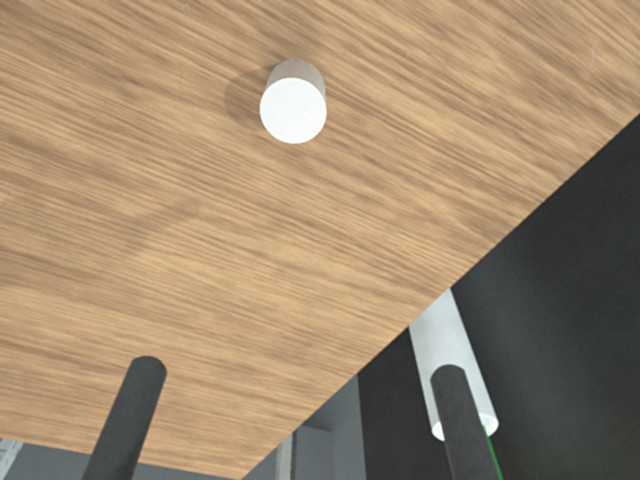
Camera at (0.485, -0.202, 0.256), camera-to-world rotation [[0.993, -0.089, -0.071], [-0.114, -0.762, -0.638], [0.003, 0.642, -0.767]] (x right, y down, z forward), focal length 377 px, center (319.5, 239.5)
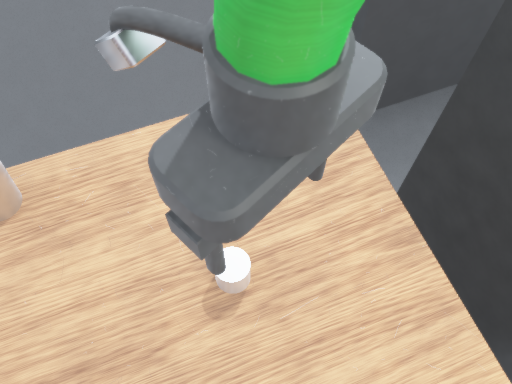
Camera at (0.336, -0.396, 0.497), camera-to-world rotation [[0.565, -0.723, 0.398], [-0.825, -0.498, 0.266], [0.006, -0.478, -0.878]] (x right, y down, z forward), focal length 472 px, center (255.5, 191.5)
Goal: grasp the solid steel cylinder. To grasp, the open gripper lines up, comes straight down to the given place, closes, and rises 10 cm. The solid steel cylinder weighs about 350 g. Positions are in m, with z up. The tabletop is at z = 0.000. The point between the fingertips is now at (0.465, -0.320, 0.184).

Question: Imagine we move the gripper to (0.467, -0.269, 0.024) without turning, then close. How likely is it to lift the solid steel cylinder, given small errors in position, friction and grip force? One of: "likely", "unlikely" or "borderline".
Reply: unlikely

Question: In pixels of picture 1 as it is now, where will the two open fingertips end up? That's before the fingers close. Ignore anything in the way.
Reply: (221, 71) and (378, 80)

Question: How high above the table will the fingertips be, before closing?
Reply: 0.024 m
